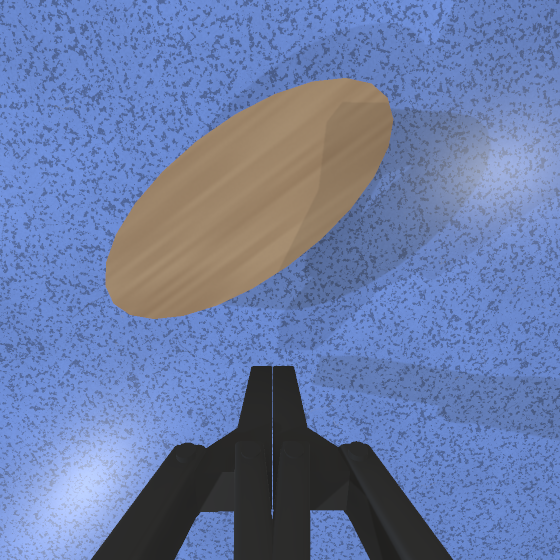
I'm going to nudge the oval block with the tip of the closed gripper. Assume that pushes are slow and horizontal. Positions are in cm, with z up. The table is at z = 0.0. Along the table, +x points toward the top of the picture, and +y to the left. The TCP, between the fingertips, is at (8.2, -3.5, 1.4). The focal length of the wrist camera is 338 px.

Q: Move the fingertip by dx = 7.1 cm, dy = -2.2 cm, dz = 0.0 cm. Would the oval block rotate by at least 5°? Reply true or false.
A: true

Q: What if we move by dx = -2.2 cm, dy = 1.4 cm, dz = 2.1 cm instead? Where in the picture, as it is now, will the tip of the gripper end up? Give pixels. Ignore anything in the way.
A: (225, 480)
